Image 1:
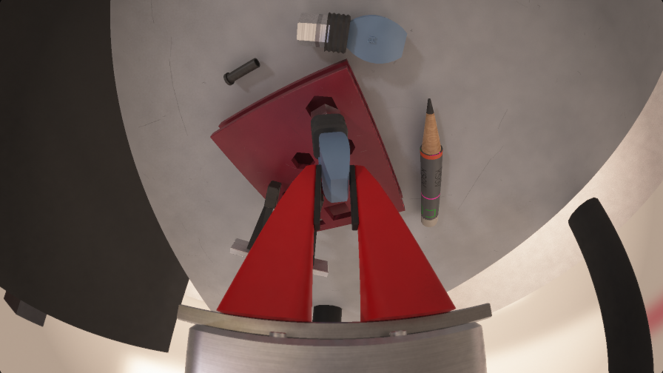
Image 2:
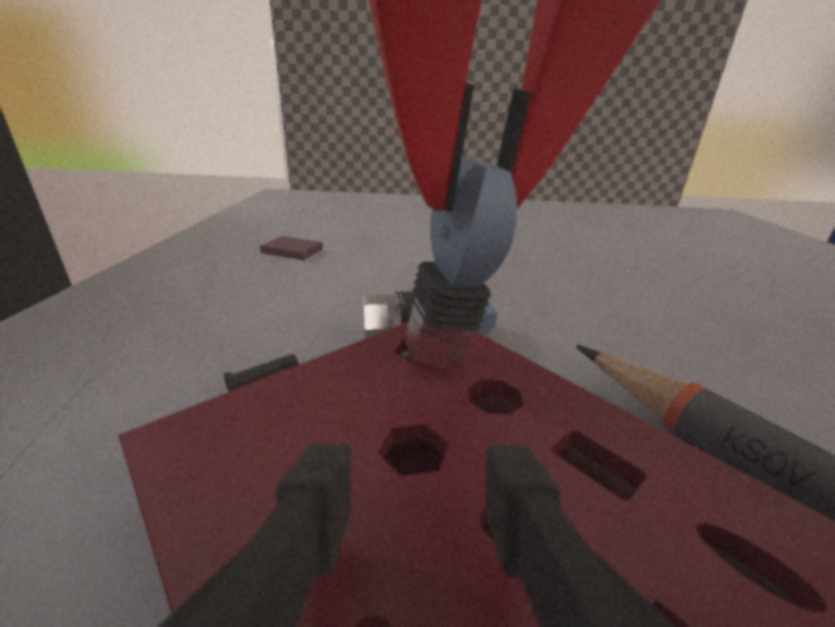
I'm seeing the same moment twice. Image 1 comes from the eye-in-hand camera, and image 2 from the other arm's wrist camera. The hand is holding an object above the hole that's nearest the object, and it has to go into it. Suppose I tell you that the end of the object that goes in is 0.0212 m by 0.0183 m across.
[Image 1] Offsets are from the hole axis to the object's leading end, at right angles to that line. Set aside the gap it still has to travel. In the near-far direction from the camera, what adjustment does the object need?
Move it nearer the camera.
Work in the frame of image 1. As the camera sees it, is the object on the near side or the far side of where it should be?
the far side
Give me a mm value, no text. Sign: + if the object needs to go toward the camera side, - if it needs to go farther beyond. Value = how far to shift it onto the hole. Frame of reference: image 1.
4
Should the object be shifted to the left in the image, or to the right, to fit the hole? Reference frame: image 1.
It should be shifted to the left.
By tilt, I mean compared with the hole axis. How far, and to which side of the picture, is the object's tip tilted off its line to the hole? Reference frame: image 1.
10° to the left
